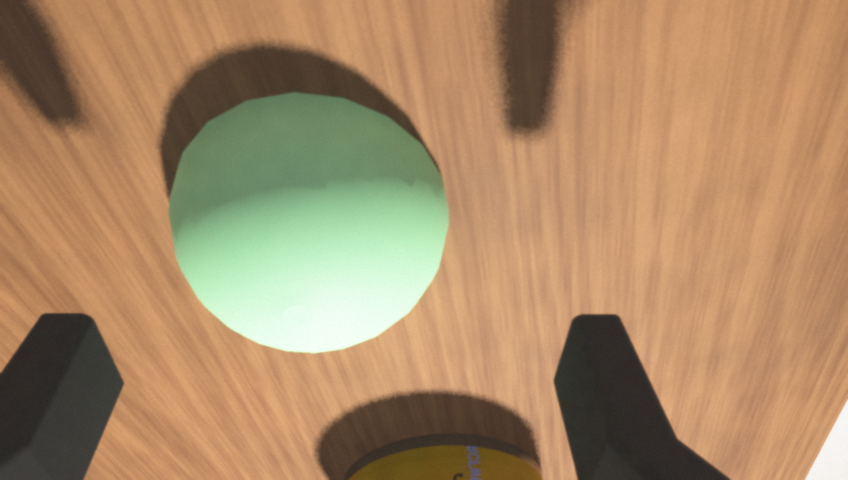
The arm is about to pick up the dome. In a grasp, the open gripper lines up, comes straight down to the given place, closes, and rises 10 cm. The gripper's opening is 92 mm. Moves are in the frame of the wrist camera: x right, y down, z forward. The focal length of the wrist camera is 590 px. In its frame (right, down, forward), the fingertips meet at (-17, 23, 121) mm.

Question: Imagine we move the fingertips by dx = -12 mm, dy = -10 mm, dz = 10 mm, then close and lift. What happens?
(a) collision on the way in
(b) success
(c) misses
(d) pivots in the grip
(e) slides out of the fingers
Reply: e
